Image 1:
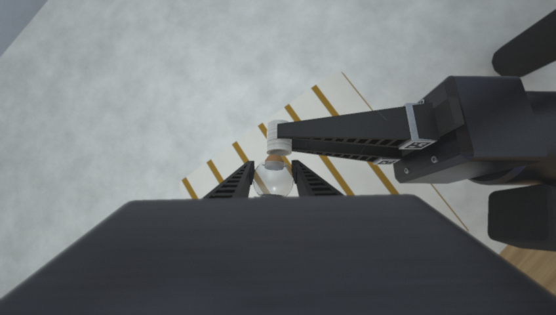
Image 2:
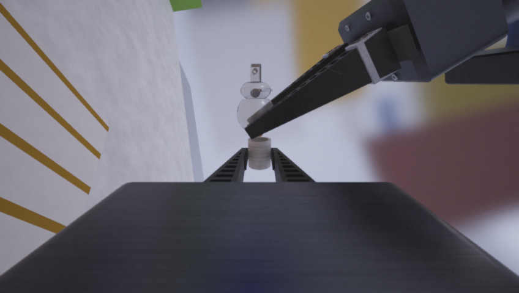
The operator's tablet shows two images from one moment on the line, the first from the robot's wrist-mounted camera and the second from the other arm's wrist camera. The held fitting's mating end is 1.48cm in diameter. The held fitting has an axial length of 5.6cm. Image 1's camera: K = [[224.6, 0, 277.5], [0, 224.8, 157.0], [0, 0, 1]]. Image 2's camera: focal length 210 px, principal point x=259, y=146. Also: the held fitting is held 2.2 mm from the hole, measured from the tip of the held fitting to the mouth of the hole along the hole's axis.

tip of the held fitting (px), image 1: x=274, y=156
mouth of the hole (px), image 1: x=279, y=152
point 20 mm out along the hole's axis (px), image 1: x=278, y=178
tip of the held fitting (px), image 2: x=255, y=135
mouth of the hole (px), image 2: x=259, y=139
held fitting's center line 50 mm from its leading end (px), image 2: x=255, y=73
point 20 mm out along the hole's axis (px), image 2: x=259, y=115
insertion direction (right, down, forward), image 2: [0.00, 0.96, 0.28]
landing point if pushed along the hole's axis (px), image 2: x=255, y=138
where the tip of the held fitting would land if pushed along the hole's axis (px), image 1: x=274, y=153

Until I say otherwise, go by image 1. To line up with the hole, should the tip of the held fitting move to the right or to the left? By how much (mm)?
right, 3 mm

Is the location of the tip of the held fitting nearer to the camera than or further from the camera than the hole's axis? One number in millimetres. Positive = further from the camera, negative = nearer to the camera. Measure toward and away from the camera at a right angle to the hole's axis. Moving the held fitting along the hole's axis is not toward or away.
3

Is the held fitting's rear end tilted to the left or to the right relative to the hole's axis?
left

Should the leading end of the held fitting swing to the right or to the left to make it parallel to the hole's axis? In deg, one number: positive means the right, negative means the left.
-3
